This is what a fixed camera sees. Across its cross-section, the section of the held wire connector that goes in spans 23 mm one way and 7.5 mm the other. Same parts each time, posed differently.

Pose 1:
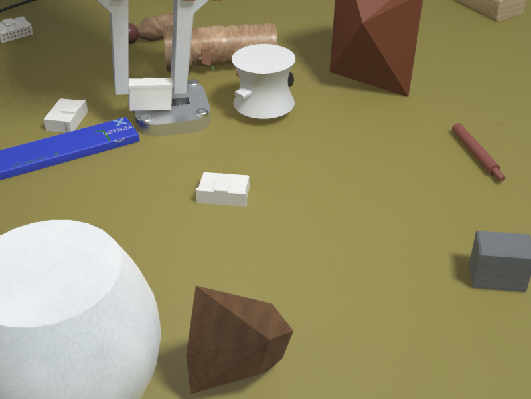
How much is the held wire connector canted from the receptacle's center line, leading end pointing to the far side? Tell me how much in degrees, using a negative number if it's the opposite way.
-1
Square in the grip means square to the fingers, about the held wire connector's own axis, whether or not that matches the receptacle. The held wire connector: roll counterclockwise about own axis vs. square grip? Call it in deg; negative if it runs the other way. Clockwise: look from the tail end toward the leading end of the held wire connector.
0
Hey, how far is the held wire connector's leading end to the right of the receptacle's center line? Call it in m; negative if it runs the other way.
-0.011
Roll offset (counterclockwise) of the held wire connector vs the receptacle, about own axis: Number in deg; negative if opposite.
1
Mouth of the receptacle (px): (168, 103)
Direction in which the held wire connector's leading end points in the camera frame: [-0.10, 0.81, 0.58]

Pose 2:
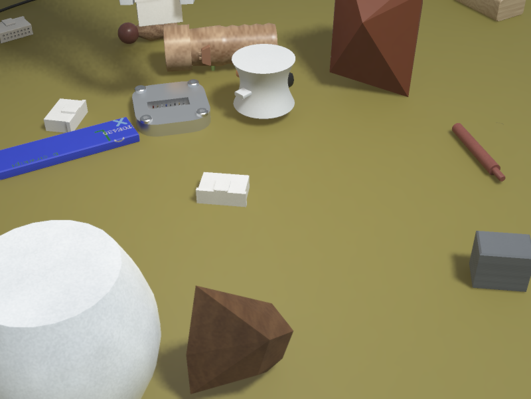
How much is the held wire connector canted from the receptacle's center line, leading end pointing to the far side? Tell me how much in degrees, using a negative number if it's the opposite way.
0
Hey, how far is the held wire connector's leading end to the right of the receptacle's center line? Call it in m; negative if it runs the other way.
0.000
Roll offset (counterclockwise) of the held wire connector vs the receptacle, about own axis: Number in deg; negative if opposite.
0
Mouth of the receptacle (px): (168, 103)
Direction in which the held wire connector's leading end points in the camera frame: [0.01, 0.79, 0.61]

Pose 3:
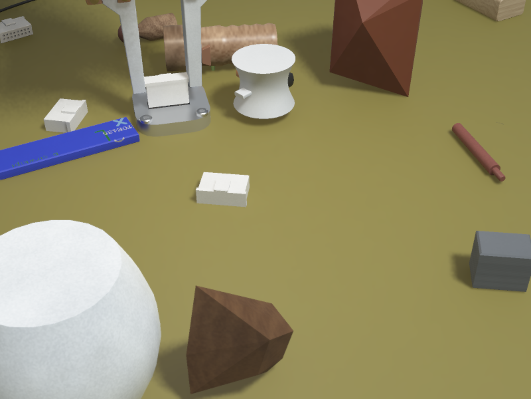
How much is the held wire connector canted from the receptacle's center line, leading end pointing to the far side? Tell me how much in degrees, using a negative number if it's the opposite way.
0
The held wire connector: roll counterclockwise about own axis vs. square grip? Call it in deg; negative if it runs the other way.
0
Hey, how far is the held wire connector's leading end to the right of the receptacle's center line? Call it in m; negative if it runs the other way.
0.000
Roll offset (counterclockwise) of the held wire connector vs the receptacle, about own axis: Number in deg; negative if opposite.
0
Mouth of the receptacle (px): (168, 103)
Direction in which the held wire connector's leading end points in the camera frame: [0.01, 0.79, 0.61]

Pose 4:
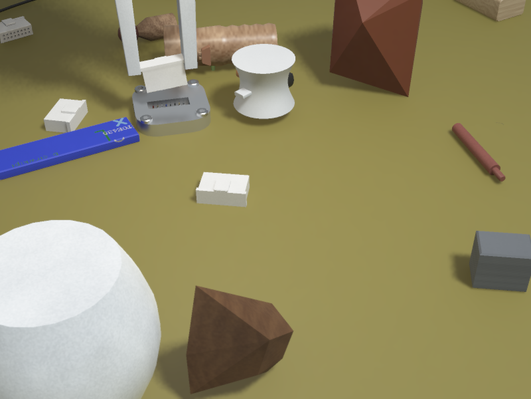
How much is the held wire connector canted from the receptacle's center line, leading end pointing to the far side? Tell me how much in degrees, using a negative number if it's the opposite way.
0
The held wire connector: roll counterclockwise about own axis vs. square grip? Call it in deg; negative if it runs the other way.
0
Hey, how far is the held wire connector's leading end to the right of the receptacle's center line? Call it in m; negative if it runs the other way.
0.000
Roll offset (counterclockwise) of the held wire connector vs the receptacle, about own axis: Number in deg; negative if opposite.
0
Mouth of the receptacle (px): (168, 103)
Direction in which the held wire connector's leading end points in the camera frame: [0.11, 0.78, 0.62]

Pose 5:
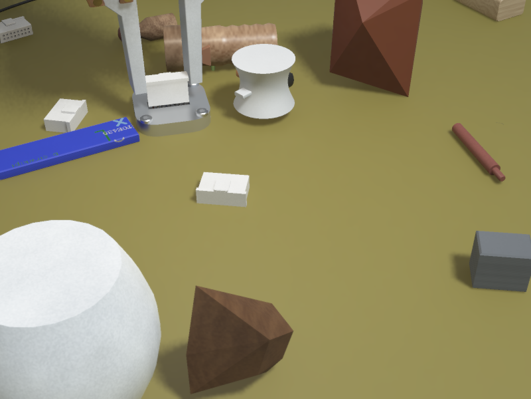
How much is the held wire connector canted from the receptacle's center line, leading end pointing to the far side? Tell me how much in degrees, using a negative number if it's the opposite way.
0
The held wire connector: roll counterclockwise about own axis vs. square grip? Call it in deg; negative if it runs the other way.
-8
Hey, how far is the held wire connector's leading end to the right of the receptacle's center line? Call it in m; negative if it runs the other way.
0.000
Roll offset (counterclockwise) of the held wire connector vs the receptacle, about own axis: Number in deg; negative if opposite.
0
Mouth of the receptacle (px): (168, 103)
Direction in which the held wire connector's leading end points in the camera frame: [0.01, 0.79, 0.61]

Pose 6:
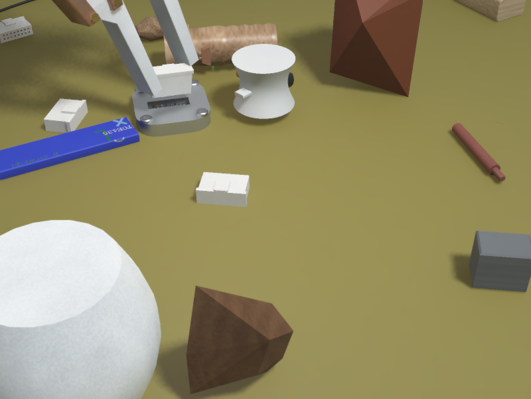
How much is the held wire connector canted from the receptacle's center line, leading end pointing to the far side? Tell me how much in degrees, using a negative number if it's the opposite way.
6
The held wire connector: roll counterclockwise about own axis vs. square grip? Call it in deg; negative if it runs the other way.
-28
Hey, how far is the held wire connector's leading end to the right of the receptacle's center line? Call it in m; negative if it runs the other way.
0.001
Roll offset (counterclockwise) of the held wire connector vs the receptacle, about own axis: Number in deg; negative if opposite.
10
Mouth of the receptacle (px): (168, 103)
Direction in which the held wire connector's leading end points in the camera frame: [-0.12, 0.73, 0.68]
